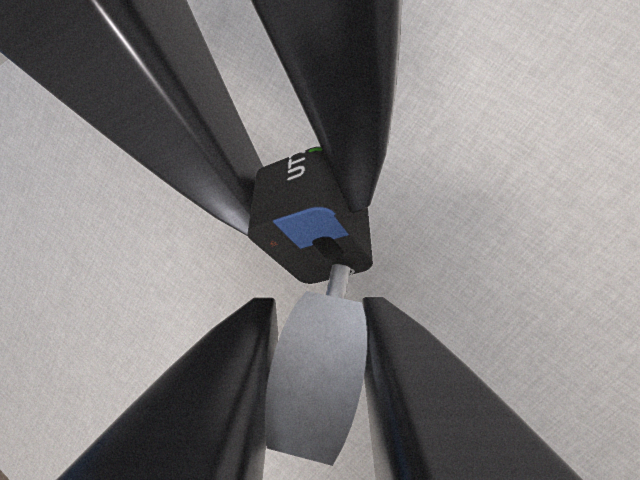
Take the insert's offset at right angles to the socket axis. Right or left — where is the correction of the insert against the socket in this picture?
Left
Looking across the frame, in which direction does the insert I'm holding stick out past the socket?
To the right.
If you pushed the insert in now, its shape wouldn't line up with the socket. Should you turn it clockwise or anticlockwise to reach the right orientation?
Turn it anticlockwise.
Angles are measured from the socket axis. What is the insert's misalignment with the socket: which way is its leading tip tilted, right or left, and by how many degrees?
Right, 13 degrees
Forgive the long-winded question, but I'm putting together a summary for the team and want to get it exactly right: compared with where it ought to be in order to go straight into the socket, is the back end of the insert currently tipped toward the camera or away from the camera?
Away
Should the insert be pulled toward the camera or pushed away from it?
pulled
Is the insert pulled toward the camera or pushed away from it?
pushed
